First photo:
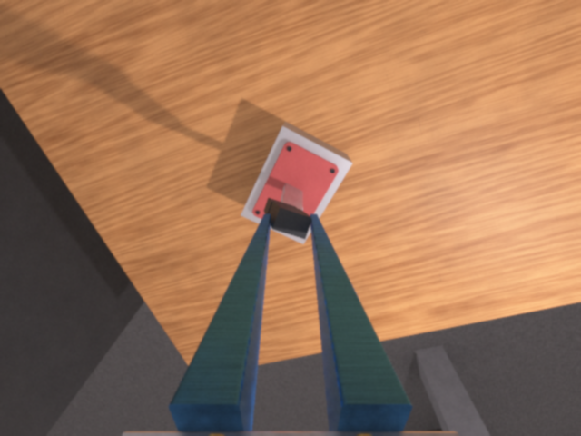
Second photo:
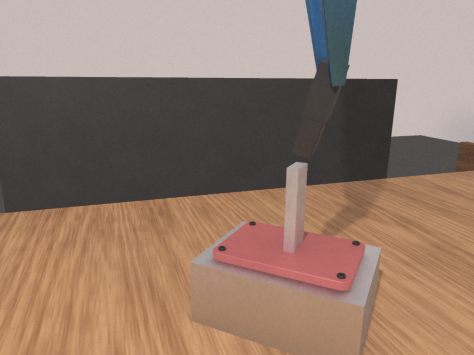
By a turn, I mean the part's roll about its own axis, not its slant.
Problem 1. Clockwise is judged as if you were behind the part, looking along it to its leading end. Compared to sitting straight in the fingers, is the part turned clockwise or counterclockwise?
clockwise
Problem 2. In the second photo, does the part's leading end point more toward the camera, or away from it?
away
